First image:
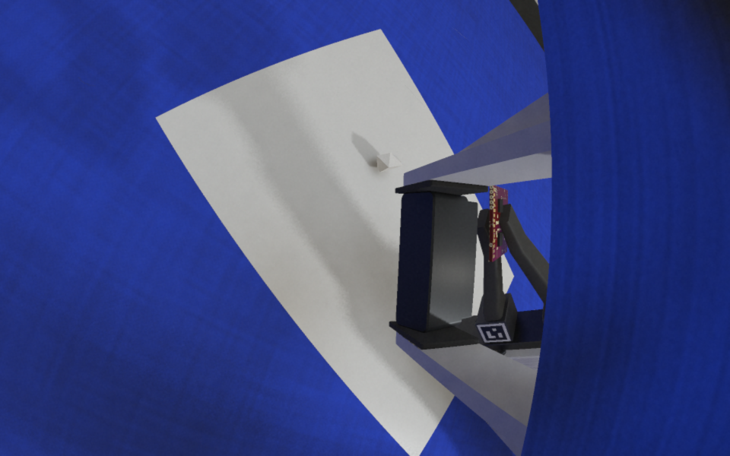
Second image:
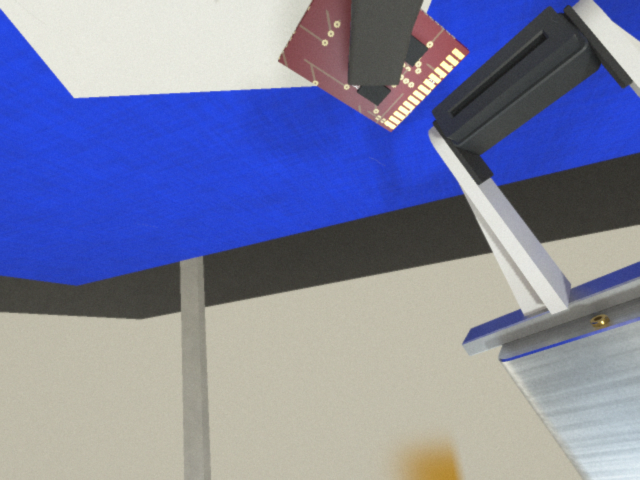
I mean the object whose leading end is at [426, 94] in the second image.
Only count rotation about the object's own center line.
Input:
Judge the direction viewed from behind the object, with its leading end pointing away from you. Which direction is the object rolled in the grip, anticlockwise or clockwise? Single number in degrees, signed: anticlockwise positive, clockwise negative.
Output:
11

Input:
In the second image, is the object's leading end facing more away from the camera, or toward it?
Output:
away

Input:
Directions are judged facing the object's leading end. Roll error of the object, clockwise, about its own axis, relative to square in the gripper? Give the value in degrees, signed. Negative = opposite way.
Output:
11

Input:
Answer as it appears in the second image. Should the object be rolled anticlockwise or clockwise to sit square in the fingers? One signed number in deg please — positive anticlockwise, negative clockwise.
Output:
-11
